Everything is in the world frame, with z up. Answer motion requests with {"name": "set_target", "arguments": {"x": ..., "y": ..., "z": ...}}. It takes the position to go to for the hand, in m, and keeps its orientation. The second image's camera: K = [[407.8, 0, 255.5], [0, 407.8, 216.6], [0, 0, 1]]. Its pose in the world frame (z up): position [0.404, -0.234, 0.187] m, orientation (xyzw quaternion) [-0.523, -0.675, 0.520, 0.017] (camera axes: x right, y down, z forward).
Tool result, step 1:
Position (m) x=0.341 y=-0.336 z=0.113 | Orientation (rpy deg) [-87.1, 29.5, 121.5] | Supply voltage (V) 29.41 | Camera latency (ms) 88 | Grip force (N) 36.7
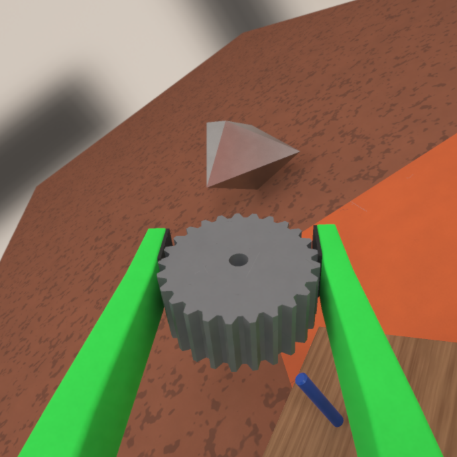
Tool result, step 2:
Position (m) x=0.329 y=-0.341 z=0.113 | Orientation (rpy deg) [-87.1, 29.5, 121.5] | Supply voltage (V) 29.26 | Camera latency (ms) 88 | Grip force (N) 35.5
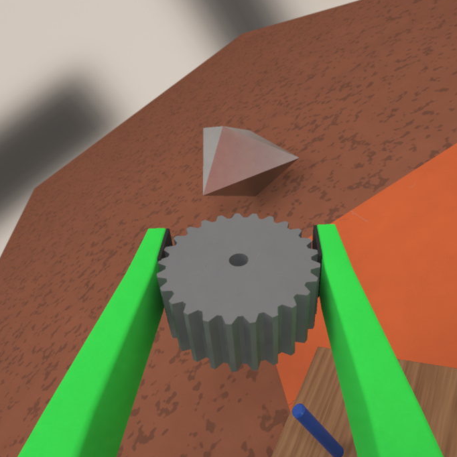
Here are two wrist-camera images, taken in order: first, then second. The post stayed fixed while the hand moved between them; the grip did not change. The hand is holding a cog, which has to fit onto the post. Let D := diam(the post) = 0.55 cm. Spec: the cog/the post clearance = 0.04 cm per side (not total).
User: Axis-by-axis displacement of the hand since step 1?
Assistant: x=-0.012 y=-0.005 z=0.000
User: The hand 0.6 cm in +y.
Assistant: {"name": "set_target", "arguments": {"x": 0.329, "y": -0.335, "z": 0.113}}
